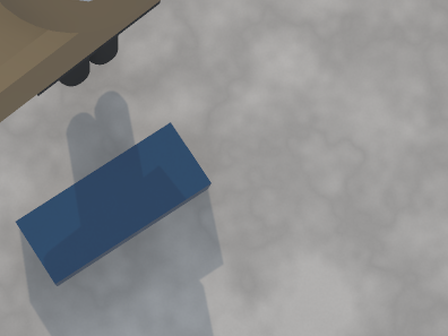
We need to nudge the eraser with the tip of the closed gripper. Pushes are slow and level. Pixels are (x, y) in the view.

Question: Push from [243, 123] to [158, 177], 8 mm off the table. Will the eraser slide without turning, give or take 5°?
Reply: Yes
